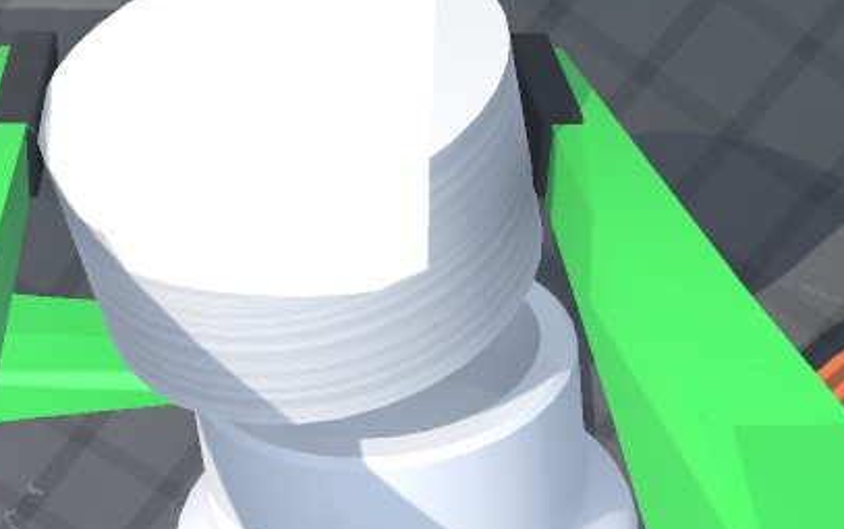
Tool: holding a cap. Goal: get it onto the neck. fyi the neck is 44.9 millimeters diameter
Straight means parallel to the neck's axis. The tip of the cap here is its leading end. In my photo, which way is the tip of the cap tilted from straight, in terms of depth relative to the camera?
Away from the camera
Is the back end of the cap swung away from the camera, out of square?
No
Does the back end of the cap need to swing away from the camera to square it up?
Yes
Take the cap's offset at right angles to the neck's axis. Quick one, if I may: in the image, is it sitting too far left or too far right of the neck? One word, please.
left
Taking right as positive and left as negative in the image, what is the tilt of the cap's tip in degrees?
6°
